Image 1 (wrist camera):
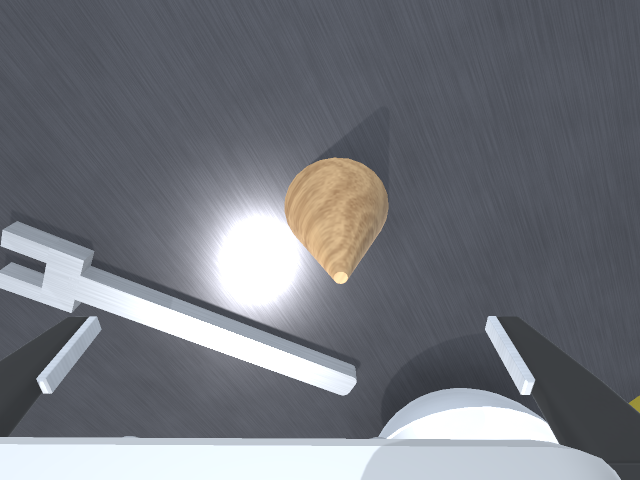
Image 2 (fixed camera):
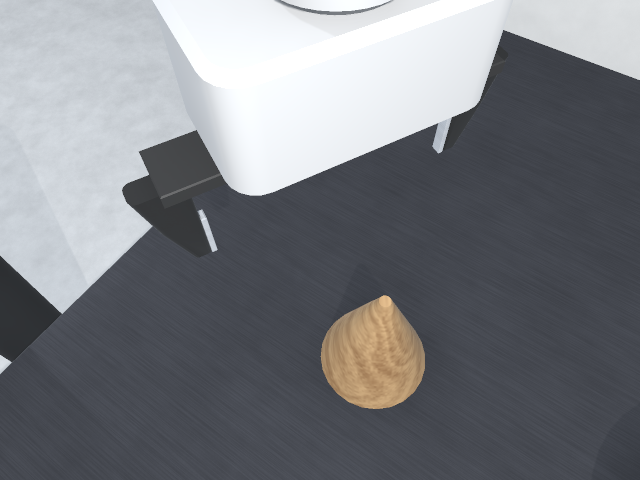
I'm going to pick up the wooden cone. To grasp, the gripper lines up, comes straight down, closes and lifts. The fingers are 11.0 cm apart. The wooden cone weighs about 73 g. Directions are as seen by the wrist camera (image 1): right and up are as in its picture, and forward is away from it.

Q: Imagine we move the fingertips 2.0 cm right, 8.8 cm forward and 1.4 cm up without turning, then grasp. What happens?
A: It's held firmly, and lifts cleanly.
